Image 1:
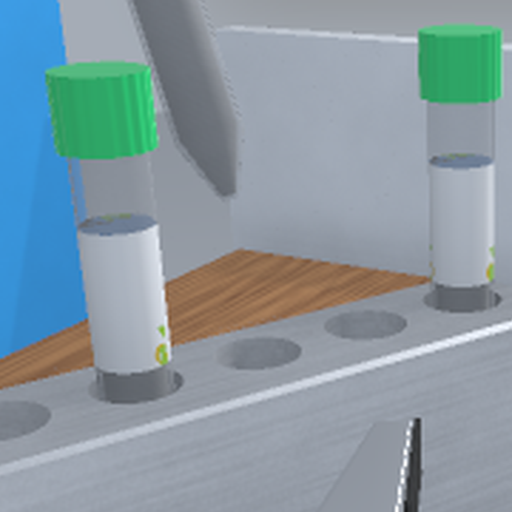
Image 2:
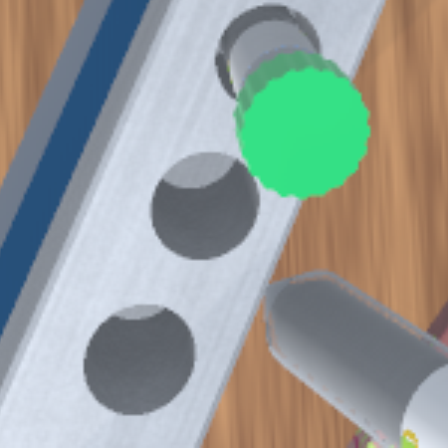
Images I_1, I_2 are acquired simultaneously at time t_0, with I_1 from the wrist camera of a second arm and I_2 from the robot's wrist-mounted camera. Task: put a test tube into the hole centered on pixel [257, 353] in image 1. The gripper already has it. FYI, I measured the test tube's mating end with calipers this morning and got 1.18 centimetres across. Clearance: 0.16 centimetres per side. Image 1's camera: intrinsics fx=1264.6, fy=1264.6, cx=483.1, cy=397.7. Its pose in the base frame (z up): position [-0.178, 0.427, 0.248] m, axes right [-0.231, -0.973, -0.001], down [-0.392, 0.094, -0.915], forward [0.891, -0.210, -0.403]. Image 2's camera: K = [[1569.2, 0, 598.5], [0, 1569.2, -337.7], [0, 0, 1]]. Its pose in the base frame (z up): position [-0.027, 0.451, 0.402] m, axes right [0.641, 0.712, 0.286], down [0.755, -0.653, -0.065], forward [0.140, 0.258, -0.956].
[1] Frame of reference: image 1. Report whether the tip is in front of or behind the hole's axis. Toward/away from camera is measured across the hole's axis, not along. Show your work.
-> Image 1: tip at (230, 199), hole at (257, 353)
Image 2: tip at (274, 293), hole at (205, 205)
Let g be the gap along the axis, d the offset away from image 1's camera, and s the offset to the right in image 1
s ≈ -2.4 mm
In image 1 it looks 26.1 mm out along the axis: 0.93 g + 0.36 d = 26.1
In image 2 it looks 12.7 mm out along the axis: 0.26 g + 0.84 d + 0.47 s = 12.7
Solving: g = 24.6 mm, d = 8.8 mm
Final answer: Behind
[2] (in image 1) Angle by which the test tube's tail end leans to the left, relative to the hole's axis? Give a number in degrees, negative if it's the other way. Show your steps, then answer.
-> Tip at (230, 199)
20 mm back along its center line: (192, 82)
If it were straight, that would be at (220, 79)
The difference has a component of 29.0 px to the left
At about 6.22 px/mm, that's 29.0 / 6.22 = 4.7 mm
Its tail end leans asin(4.7 / 20) = 14° that way, so its tip points to the right
Final answer: 14
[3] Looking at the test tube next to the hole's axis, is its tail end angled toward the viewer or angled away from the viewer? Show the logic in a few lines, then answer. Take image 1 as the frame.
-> If it were straight, the test tube would be seen about 75° from end-on
It's seen about 90° from end-on
Its tail end leans 90 - 75 = 15° away from the viewer, so its tip points toward the viewer
Final answer: Away
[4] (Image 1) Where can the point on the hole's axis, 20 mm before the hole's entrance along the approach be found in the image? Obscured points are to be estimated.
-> (248, 240)
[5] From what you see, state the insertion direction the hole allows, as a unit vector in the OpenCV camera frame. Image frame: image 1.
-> [0.00, 0.92, 0.40]
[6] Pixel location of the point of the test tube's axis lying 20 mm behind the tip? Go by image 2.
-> (345, 344)
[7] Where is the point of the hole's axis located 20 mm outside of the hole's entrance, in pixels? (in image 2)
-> (212, 246)
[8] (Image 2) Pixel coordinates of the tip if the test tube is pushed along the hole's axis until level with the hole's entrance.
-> (259, 238)
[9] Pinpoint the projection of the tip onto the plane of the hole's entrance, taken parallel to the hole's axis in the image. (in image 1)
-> (242, 336)
